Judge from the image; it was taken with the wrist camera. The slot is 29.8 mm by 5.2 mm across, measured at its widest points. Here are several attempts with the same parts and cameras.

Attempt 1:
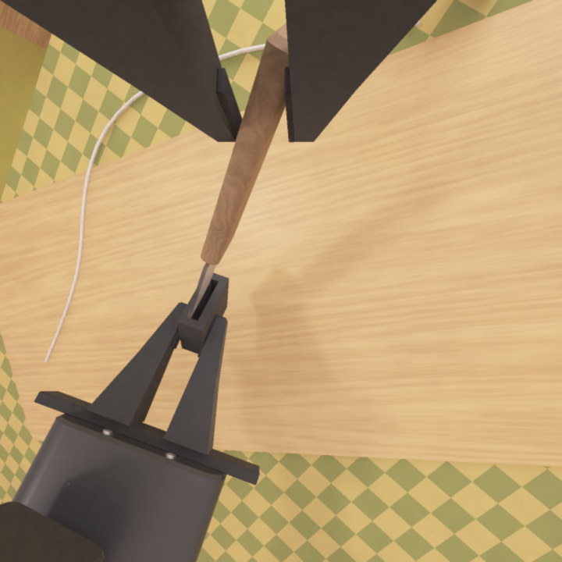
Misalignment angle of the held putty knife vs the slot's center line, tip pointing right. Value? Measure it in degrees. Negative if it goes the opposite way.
-12
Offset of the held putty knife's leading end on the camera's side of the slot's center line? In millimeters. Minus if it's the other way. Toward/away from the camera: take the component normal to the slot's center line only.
6
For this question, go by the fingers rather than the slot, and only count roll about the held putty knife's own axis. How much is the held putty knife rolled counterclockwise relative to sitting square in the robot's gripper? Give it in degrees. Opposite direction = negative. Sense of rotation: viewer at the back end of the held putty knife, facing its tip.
-11
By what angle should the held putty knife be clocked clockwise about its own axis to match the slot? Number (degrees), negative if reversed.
1
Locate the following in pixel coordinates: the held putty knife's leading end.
[196, 306]
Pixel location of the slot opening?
[204, 298]
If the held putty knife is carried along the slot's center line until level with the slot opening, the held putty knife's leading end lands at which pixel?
[196, 307]
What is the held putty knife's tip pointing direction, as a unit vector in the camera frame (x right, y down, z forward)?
[-0.37, 0.57, 0.73]

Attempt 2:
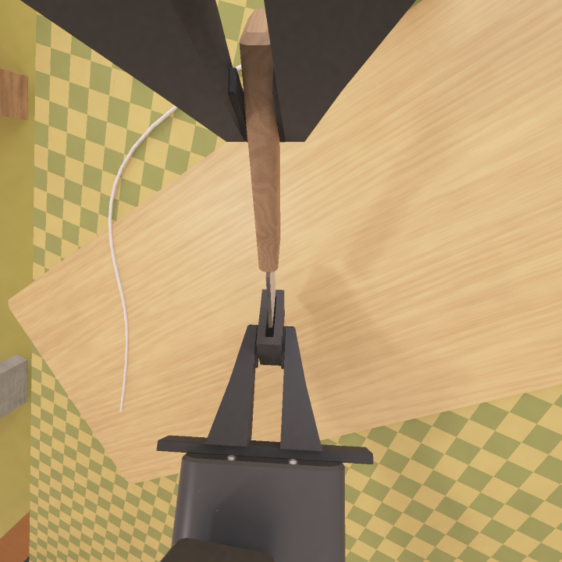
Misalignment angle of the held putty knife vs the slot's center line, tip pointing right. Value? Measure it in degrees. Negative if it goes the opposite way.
-1
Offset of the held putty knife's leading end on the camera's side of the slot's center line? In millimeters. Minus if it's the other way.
6
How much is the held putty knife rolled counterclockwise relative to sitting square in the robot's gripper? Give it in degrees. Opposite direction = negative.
0
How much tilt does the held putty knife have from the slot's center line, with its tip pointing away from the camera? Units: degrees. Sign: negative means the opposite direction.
-3
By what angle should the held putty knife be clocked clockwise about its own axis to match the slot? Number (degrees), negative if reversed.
0
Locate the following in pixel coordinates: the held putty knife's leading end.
[272, 314]
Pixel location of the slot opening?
[271, 315]
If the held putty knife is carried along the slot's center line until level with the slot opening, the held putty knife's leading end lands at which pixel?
[273, 324]
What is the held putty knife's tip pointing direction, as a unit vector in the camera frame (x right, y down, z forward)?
[0.00, 0.61, 0.79]

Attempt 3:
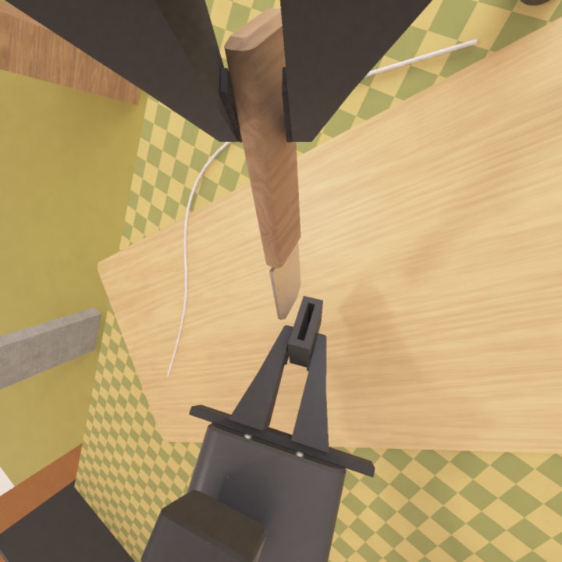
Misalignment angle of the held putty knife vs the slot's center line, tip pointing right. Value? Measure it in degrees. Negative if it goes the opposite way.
2
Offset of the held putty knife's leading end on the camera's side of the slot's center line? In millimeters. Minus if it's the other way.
9
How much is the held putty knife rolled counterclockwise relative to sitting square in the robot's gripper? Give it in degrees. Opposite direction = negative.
-24
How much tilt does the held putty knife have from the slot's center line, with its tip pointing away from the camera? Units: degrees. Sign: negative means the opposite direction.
-1
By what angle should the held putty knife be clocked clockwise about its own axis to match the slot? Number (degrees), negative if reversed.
-9
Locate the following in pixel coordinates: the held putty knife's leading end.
[290, 308]
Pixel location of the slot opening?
[306, 321]
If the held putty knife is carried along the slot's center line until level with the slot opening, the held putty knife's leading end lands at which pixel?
[292, 333]
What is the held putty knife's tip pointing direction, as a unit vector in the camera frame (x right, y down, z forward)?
[0.08, 0.58, 0.81]

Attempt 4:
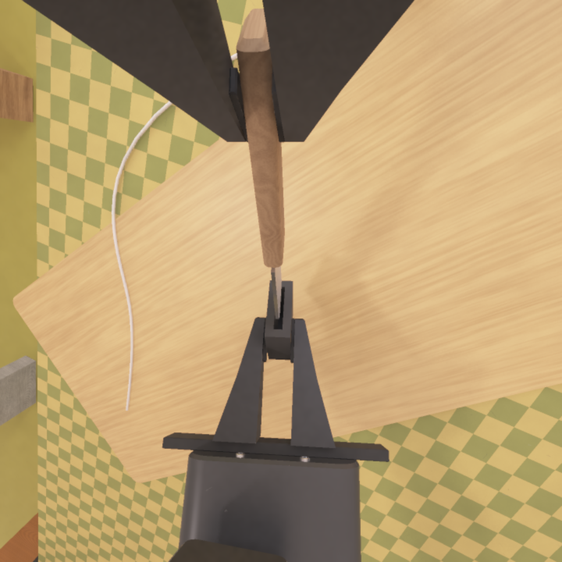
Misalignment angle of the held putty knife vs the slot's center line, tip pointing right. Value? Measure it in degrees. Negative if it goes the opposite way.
0
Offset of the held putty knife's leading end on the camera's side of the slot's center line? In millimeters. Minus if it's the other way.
0
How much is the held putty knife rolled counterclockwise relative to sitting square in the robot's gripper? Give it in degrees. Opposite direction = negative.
0
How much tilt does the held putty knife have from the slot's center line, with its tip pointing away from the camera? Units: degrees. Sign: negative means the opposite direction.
0
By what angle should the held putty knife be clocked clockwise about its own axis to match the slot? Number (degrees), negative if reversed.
0
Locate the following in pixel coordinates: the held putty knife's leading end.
[279, 305]
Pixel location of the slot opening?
[279, 307]
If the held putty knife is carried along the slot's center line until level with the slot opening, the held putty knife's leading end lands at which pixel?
[279, 307]
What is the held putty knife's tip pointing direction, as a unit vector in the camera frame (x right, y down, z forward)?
[0.04, 0.57, 0.82]

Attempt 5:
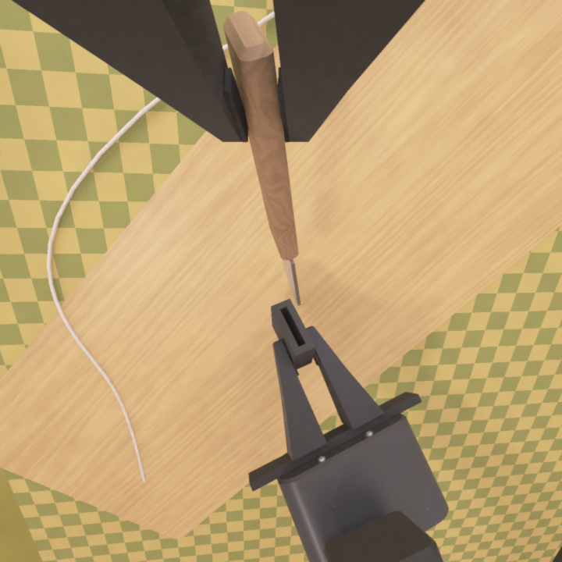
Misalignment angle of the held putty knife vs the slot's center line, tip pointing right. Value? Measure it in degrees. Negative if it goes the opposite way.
7
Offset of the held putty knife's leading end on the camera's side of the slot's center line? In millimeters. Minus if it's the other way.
-9
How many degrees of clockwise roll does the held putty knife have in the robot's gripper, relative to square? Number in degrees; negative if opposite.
-20
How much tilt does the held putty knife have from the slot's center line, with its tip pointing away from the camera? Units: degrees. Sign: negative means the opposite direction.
1
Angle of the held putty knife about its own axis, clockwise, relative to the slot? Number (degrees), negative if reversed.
7
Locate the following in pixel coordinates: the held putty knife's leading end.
[293, 293]
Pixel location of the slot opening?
[292, 325]
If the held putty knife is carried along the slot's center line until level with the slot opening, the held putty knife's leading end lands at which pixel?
[292, 313]
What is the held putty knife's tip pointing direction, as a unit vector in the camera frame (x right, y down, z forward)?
[0.12, 0.50, 0.86]
